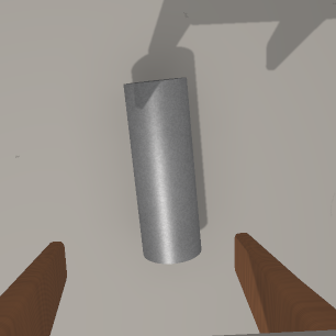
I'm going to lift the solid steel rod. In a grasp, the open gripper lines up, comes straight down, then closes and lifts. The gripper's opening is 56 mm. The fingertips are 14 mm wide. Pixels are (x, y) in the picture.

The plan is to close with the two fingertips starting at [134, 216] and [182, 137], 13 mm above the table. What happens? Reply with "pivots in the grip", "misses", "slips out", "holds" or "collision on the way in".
collision on the way in
